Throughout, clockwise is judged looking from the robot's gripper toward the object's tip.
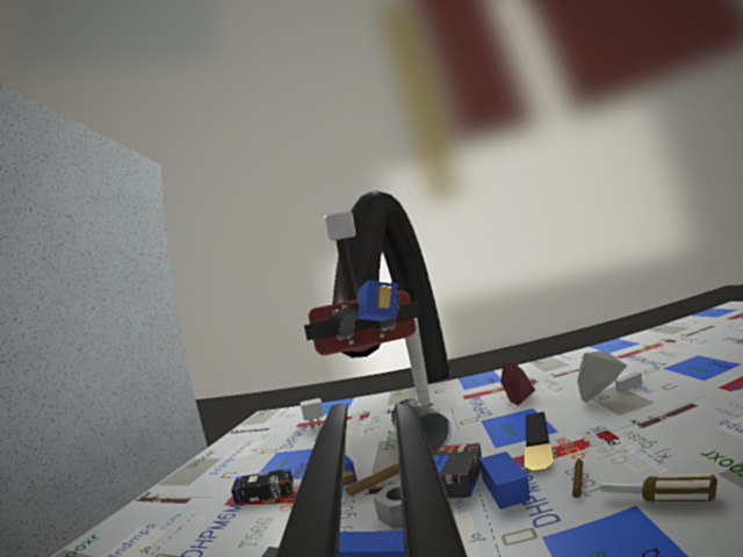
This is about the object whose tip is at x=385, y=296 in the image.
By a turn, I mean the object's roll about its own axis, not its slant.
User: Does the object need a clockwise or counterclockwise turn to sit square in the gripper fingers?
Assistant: clockwise
